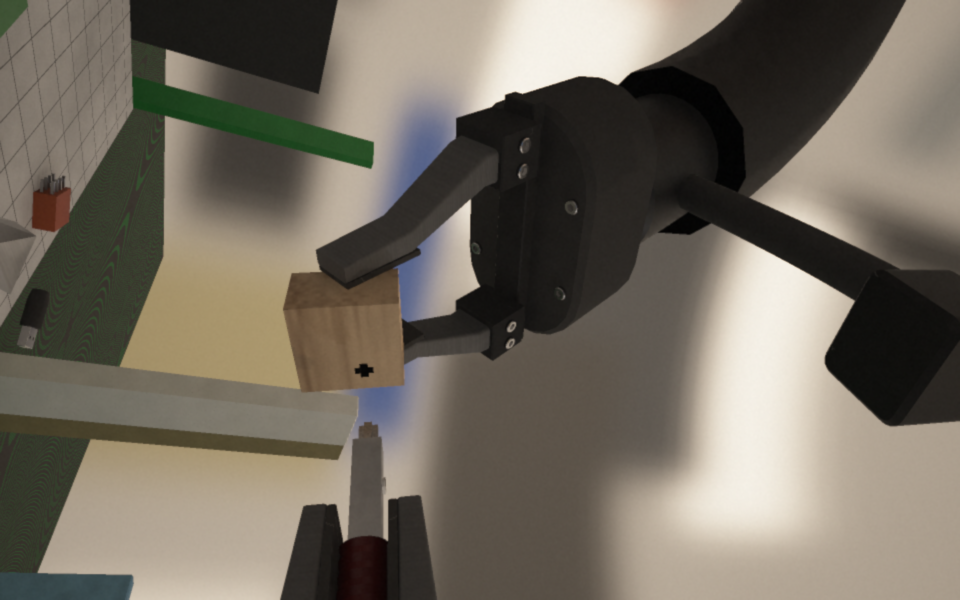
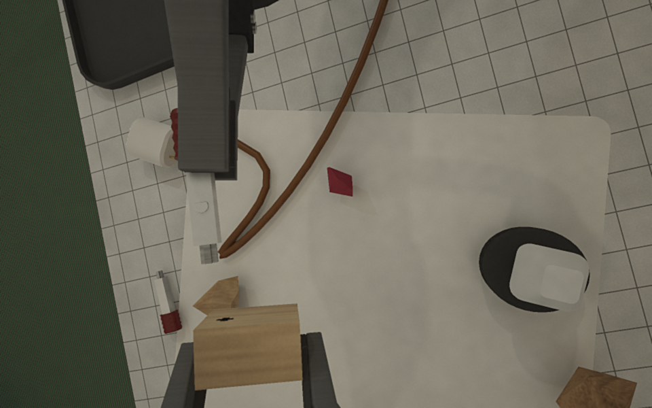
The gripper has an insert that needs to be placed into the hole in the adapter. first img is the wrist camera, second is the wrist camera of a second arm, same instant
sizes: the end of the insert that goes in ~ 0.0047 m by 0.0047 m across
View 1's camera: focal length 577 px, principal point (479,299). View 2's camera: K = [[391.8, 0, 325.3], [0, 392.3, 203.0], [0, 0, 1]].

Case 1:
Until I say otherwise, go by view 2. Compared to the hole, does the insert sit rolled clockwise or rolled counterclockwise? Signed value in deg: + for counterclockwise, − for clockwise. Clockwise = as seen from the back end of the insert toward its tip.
0

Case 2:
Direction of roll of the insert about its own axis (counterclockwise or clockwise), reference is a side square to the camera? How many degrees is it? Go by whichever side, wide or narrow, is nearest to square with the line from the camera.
Can't tell exactly from this view: probably between 20 degrees clockwise and 9 degrees counterclockwise. I'd look again from closer, or from another side.

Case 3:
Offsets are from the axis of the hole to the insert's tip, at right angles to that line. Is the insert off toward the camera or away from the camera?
toward the camera

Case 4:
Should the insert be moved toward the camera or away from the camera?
away from the camera
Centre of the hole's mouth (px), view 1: (364,370)
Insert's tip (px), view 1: (368,427)
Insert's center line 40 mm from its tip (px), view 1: (364,590)
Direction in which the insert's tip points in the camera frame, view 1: [-0.12, -0.65, 0.75]
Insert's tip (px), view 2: (210,263)
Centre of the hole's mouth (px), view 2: (225,319)
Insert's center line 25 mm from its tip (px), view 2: (201,180)
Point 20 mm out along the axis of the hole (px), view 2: (222,252)
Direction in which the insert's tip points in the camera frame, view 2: [0.12, 0.99, -0.06]
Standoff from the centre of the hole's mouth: 17 mm
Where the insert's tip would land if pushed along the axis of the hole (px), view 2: (212,321)
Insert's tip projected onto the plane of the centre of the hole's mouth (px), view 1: (370,379)
